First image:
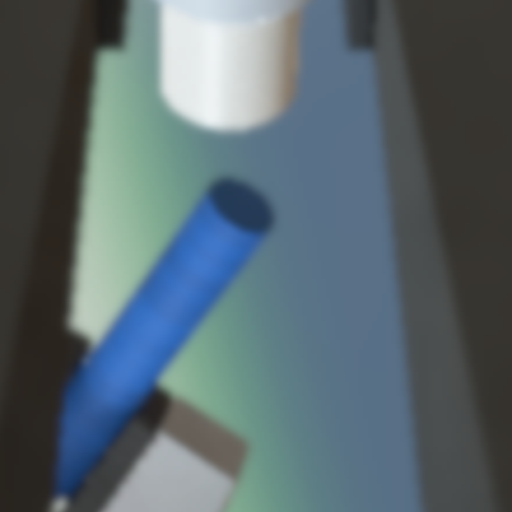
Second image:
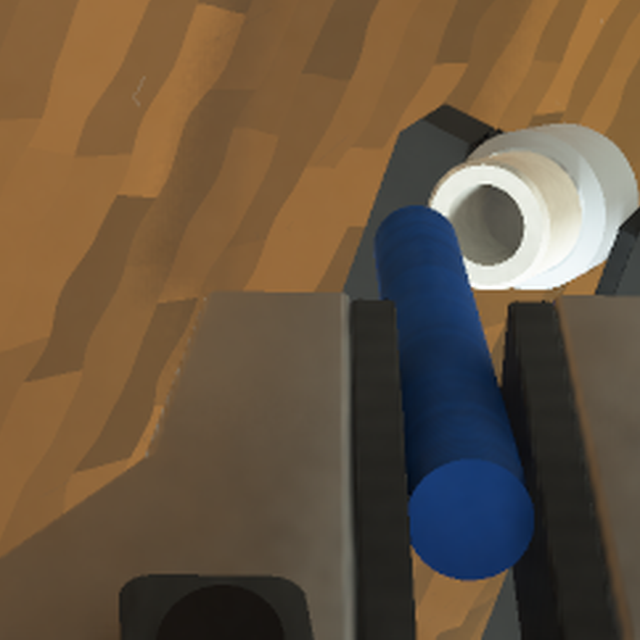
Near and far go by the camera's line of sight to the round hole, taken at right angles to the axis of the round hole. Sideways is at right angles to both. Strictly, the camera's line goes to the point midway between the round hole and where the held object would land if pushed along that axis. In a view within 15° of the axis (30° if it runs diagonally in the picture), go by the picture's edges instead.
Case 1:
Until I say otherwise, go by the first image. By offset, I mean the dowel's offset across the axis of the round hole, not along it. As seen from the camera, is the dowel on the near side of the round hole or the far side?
near
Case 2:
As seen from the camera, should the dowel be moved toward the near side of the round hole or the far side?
far
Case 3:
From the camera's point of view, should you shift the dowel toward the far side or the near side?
The far side
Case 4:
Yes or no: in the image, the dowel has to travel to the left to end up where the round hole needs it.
Yes
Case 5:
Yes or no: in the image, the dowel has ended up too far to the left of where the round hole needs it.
No
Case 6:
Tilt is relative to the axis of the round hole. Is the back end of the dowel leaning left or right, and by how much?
Left, 27°
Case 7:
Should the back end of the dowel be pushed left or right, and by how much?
Right, 27°
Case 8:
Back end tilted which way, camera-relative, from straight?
Toward the camera.
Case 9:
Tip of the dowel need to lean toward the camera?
Yes
